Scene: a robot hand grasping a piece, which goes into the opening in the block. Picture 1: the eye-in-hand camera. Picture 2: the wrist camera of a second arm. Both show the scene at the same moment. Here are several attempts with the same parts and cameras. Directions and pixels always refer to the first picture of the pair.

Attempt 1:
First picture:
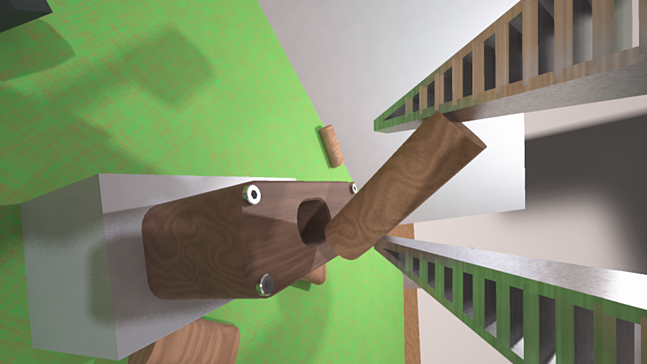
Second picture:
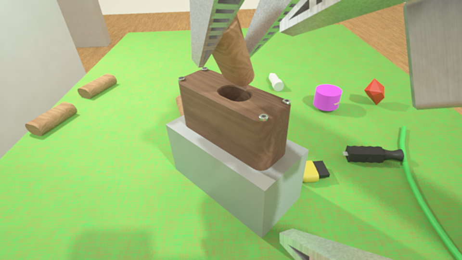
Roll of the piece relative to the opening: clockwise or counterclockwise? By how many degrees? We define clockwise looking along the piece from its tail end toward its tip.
counterclockwise, 2.3°
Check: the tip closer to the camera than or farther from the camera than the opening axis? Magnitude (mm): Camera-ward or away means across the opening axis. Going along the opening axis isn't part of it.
farther, 5 mm
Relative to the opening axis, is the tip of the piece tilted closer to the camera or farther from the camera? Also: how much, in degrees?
farther, 17.4°
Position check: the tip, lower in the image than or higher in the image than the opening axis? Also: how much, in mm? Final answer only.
lower, 9 mm
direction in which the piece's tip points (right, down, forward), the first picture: [-0.55, 0.67, 0.50]

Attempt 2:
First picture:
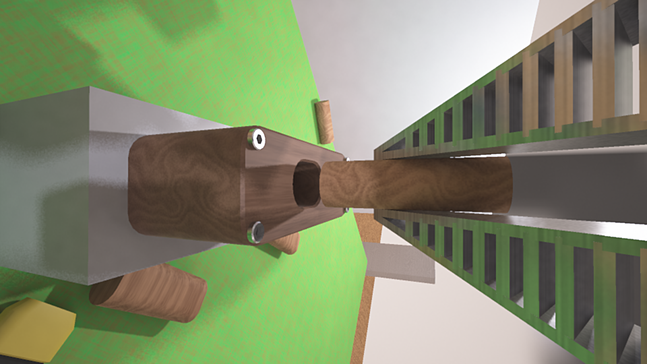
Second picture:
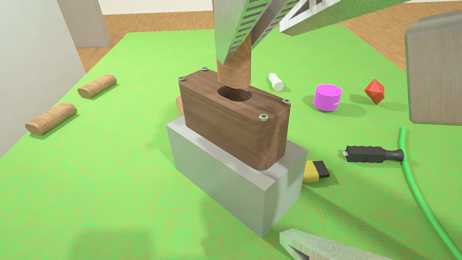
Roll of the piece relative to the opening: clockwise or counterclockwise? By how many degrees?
0.0°
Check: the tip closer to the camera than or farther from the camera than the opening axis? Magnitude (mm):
0 mm
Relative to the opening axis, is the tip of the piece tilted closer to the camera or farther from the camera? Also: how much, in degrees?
0.0°
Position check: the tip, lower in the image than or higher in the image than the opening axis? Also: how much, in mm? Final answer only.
0 mm
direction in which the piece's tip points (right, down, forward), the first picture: [-0.93, 0.00, 0.37]
